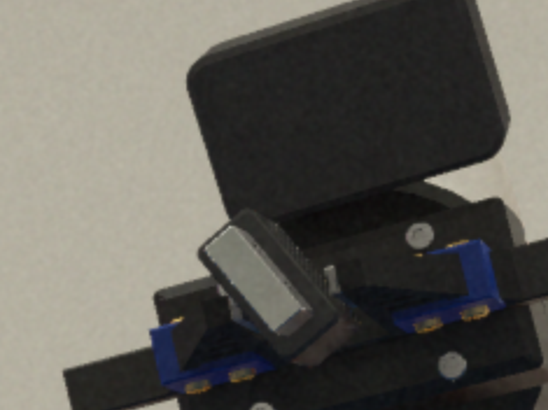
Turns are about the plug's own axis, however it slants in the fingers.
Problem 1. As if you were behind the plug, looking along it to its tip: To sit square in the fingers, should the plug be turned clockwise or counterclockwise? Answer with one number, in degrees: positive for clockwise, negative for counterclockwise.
-25.6
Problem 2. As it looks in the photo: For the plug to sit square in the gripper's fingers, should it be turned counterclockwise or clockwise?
Clockwise
